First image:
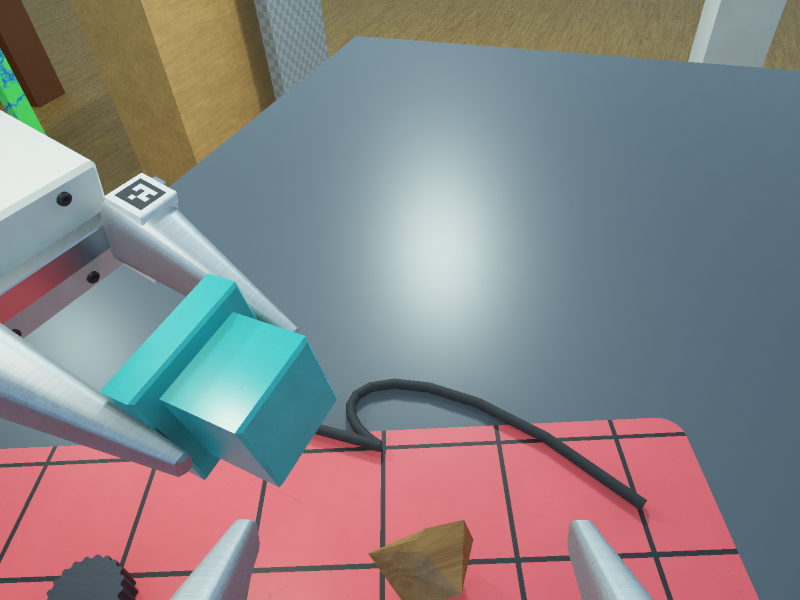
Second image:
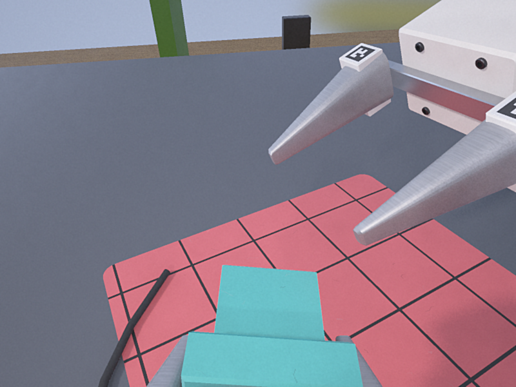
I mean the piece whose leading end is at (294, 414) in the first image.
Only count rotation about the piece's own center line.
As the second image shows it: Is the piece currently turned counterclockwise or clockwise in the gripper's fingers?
clockwise

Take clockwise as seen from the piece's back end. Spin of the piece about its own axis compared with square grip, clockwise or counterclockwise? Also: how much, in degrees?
clockwise, 7.7 degrees

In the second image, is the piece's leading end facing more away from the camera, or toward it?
away
